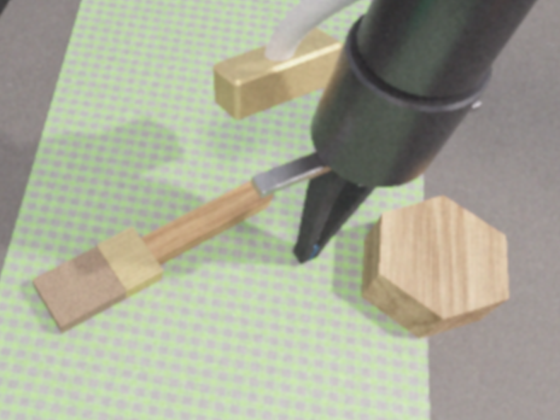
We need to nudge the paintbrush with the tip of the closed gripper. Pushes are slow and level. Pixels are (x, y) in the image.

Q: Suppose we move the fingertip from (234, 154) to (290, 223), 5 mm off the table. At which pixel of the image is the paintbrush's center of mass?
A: (146, 253)

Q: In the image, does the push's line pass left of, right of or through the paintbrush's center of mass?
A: Right of it

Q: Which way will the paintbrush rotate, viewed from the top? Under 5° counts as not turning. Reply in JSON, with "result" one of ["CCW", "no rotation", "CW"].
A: {"result": "CW"}
